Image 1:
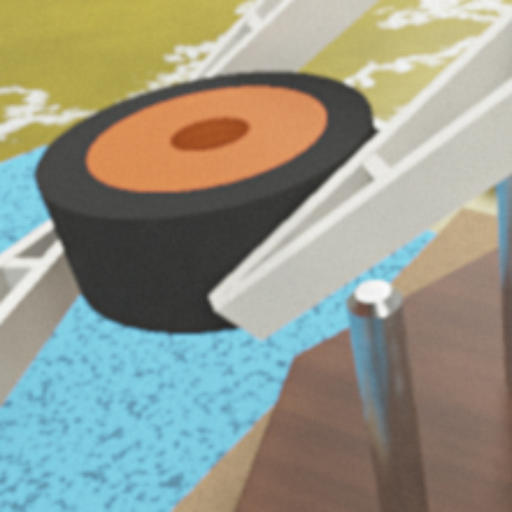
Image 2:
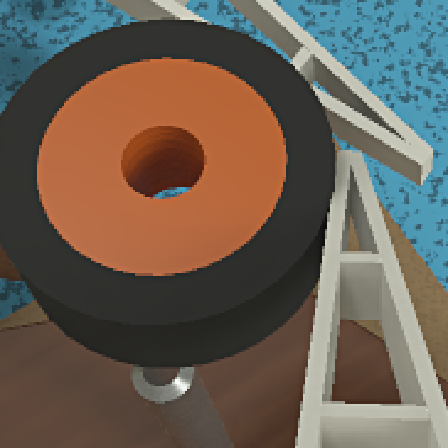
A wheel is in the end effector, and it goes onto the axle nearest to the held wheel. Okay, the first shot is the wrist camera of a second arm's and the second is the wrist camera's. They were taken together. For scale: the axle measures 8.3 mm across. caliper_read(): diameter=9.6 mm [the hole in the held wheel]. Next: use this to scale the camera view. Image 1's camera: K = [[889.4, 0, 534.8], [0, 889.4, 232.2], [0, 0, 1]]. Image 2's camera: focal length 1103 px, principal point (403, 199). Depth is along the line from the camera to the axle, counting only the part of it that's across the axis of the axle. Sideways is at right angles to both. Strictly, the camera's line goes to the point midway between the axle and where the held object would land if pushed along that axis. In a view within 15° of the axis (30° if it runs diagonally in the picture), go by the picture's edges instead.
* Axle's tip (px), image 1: (372, 291)
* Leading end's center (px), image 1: (241, 243)
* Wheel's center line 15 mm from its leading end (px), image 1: (212, 142)
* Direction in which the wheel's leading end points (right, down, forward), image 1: [0.06, 0.84, 0.54]
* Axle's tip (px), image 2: (160, 368)
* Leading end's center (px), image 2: (178, 220)
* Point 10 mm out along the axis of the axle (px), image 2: (147, 346)
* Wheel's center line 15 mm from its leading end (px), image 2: (164, 166)
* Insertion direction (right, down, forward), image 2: [-0.04, 0.42, 0.91]
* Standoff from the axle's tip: 12.8 mm
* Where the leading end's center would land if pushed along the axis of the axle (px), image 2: (192, 257)
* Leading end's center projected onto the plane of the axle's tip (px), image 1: (259, 318)
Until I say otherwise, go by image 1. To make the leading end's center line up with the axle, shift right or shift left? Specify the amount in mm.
Right, 16.2 mm
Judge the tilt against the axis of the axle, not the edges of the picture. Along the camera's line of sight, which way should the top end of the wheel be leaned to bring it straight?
Toward the camera
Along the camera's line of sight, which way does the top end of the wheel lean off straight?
Away from the camera
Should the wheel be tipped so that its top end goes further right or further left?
right
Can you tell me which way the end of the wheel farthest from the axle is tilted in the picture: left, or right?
Left
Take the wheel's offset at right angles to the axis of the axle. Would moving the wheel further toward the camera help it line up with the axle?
No
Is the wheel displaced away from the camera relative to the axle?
No
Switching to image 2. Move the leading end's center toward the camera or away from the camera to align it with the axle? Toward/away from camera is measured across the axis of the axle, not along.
Toward
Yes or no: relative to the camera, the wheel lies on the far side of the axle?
Yes
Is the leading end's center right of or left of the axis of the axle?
Right
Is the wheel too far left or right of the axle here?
right
